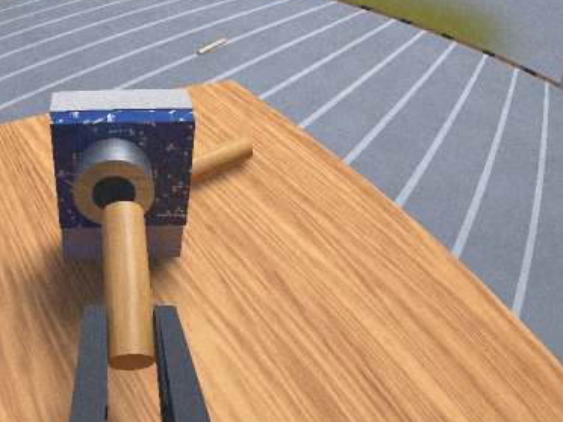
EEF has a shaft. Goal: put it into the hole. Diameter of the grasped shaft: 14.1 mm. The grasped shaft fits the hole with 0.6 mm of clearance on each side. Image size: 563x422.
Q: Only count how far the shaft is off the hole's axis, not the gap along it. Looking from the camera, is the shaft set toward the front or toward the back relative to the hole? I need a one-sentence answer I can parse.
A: It is set toward the back.
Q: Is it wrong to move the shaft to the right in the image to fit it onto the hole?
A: Yes
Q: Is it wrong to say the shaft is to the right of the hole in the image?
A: No
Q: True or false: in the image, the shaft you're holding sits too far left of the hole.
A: False
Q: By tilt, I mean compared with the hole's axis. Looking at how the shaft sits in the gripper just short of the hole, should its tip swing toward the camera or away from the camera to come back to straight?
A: Its tip should swing 16° away from the camera.
